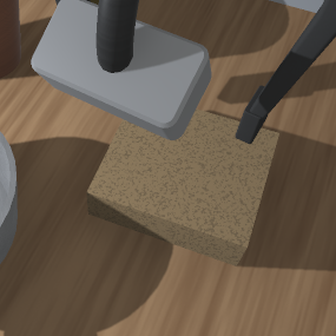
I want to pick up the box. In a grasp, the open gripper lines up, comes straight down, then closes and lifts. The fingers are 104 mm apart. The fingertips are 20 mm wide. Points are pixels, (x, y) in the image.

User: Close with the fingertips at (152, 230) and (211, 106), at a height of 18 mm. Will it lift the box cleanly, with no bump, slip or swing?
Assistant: Yes
